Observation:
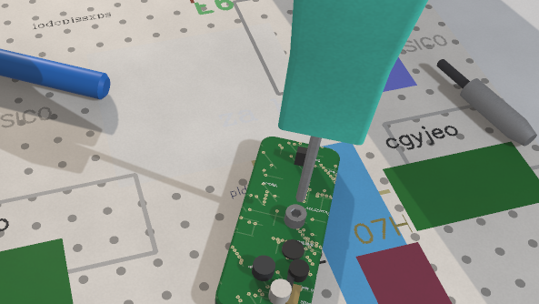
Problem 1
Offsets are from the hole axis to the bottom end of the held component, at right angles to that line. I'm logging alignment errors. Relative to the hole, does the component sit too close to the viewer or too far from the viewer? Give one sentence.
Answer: It sits too close to the viewer.
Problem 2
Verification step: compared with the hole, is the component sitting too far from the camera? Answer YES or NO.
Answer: NO
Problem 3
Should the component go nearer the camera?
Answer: No
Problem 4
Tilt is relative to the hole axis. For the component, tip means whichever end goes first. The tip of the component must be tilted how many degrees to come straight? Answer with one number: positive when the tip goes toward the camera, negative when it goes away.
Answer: +10°
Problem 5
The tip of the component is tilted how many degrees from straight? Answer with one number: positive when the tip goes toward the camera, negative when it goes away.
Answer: -10°
